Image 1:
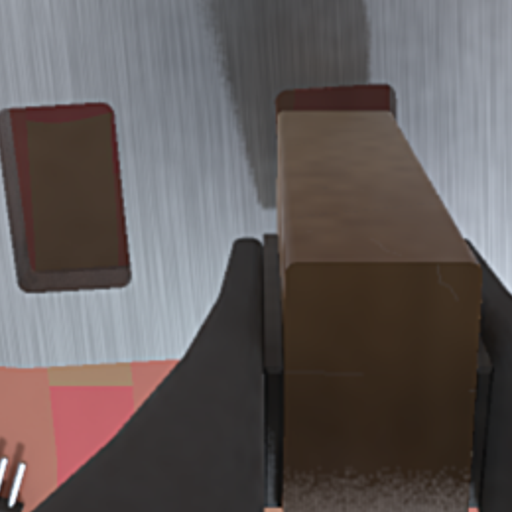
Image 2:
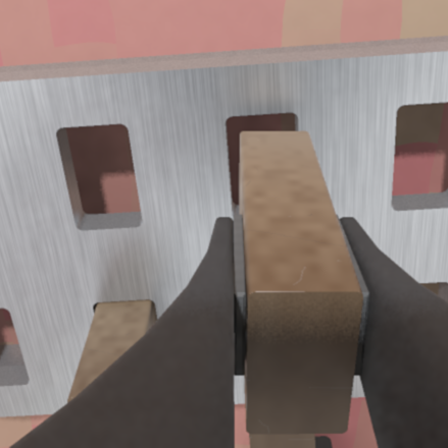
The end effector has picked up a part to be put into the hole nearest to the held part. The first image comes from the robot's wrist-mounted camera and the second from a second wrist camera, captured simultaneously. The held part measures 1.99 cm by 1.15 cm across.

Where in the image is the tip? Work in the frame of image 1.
[333, 206]
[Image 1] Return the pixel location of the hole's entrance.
[339, 182]
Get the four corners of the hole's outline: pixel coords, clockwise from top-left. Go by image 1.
[273, 90], [395, 82], [402, 270], [286, 278]
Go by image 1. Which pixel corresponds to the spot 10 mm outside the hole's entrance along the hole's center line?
[346, 210]
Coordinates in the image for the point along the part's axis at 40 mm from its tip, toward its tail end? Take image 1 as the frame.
[373, 393]
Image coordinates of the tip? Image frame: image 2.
[272, 185]
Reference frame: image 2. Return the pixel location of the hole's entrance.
[264, 169]
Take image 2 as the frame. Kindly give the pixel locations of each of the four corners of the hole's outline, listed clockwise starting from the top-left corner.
[224, 116], [298, 111], [300, 217], [232, 221]
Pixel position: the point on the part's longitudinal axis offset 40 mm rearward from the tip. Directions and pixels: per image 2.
[298, 348]
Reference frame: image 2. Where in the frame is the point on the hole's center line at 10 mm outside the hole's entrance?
[267, 194]
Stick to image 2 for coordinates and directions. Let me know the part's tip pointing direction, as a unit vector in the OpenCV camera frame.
[-0.01, -0.43, 0.90]
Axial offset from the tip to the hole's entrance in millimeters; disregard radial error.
7.3 mm
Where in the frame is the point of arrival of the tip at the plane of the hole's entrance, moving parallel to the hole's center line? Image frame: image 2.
[270, 166]
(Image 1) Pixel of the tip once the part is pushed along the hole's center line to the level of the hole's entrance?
[329, 186]
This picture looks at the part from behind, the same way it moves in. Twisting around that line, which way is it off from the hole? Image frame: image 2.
Clockwise.
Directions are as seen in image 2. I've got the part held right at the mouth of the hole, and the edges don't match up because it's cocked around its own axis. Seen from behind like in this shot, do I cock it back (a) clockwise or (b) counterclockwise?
b
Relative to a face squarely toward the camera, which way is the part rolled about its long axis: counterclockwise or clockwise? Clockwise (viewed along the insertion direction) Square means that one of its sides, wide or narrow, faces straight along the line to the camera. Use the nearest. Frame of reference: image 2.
clockwise
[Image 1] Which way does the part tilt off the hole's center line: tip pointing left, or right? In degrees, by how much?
0.0 degrees
